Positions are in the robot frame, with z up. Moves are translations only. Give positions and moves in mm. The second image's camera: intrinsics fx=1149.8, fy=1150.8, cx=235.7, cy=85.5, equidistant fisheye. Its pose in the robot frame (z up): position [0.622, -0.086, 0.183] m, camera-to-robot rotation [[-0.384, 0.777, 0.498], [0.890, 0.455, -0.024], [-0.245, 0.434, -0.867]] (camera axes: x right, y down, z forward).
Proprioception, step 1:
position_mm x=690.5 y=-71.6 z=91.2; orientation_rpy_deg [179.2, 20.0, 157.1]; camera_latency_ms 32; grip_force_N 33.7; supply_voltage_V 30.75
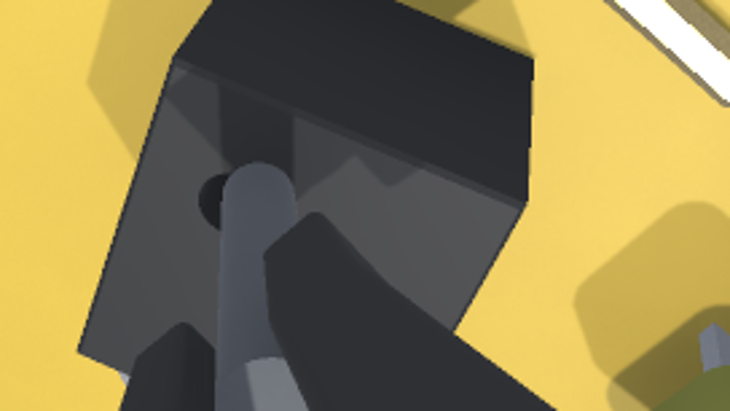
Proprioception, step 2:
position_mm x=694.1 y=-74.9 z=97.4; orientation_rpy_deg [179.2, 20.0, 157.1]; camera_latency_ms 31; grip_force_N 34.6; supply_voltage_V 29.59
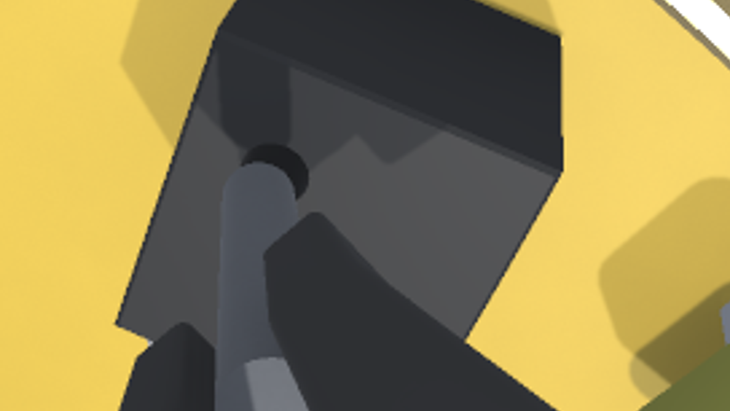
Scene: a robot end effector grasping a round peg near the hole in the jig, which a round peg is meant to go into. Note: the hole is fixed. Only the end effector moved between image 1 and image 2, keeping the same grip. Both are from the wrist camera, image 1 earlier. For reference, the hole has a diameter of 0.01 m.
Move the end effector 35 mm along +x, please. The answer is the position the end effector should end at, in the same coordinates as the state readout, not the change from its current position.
x=729.1 y=-74.9 z=97.4

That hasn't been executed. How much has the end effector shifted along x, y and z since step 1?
x=3.6 y=-3.3 z=6.2

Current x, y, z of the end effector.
x=694.1 y=-74.9 z=97.4
